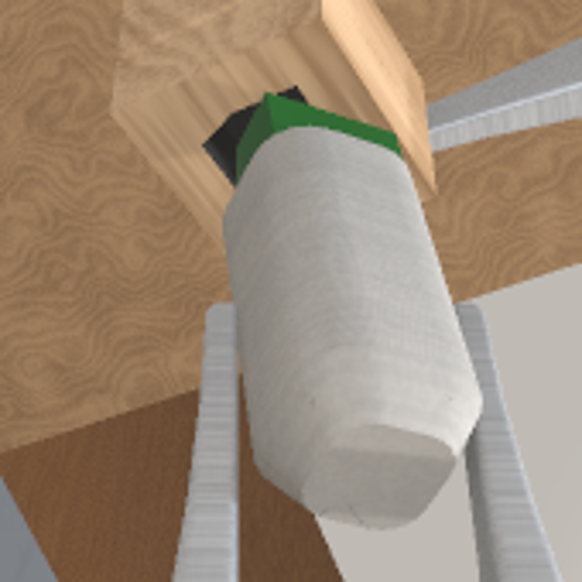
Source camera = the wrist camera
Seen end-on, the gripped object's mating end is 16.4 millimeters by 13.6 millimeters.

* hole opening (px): (277,156)
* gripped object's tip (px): (305,157)
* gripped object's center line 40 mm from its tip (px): (360,400)
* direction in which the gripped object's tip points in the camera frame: [-0.09, -0.59, 0.80]
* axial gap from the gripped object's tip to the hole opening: 2.4 mm
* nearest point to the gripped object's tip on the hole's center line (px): (277,169)
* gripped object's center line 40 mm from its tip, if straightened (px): (314,433)
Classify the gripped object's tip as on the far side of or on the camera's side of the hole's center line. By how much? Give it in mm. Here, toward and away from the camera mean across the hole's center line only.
camera's side, 1.8 mm
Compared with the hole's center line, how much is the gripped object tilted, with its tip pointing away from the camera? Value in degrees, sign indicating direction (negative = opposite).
+6
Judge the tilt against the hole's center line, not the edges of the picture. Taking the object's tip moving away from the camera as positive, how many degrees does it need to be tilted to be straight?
-6°
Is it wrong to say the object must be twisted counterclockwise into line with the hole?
Yes
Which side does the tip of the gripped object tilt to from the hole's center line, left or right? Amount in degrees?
left, 6°
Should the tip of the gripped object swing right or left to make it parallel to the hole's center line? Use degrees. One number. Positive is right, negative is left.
+6
